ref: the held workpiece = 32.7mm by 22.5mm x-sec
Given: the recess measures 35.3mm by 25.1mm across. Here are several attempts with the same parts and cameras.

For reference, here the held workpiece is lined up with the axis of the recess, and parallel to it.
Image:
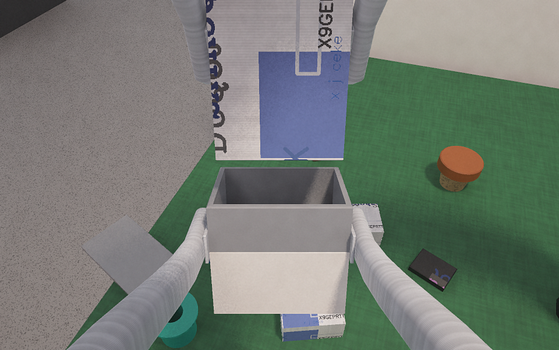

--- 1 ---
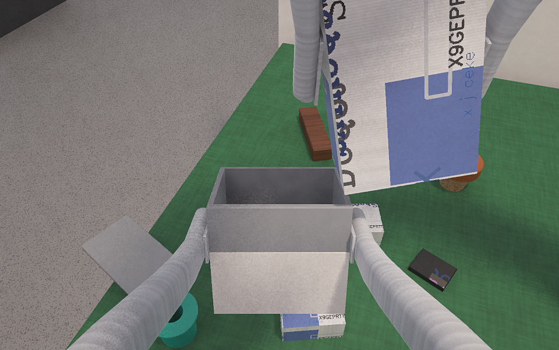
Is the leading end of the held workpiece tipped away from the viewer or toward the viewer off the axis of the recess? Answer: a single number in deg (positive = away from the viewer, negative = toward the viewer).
7
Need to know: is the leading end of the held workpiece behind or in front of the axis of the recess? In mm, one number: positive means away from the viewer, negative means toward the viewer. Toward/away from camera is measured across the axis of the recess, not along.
-0.7
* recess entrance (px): [279, 184]
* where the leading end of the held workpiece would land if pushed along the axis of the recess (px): [394, 192]
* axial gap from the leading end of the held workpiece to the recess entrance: 8.5 mm

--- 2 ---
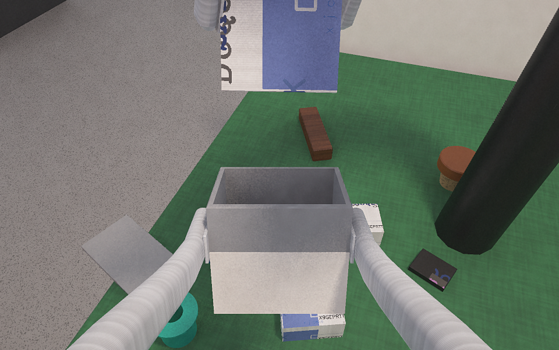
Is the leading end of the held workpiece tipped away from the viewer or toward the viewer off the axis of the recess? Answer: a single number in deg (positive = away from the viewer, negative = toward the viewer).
-7
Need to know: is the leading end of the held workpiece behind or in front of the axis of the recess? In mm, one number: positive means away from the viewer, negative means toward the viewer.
17.7
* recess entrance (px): [279, 184]
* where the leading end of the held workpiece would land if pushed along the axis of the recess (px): [279, 162]
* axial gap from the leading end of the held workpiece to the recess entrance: 24.5 mm

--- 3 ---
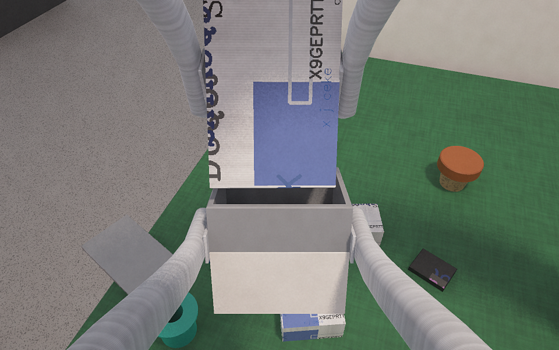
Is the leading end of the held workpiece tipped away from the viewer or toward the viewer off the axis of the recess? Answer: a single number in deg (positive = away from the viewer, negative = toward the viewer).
-9
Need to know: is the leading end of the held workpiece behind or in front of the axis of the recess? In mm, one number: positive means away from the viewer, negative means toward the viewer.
-1.7
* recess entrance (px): [279, 184]
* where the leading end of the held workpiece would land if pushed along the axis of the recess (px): [272, 187]
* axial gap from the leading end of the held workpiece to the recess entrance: 2.9 mm

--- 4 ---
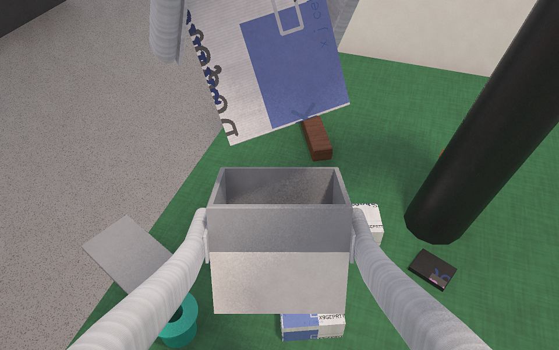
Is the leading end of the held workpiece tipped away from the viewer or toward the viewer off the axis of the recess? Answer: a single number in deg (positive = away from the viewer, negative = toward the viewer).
1
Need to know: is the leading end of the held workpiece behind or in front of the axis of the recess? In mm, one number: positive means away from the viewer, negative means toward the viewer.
3.1
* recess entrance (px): [279, 184]
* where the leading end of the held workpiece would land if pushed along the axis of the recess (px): [282, 180]
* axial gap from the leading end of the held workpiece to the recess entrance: 19.7 mm

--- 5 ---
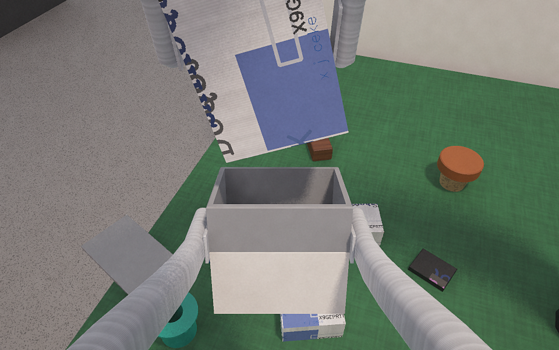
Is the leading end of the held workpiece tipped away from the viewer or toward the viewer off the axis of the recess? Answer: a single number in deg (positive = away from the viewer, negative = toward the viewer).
13
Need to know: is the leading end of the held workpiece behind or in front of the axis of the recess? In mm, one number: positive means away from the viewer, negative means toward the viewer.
1.8
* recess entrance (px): [279, 184]
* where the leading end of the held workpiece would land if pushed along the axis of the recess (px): [284, 182]
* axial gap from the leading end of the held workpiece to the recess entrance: 16.8 mm

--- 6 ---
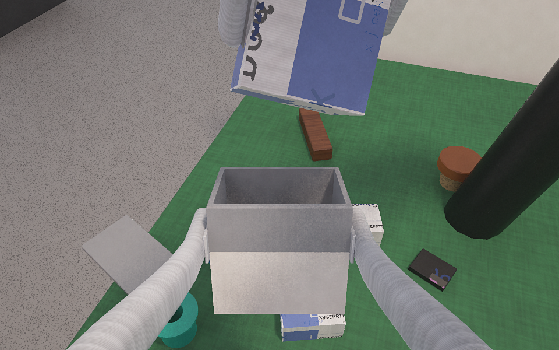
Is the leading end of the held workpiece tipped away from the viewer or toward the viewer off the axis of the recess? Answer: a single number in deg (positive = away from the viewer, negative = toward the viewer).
-17
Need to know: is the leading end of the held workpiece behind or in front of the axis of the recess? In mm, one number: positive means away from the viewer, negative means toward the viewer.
1.6
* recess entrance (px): [279, 184]
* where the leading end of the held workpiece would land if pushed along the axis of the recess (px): [291, 182]
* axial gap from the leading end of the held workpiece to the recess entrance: 23.9 mm
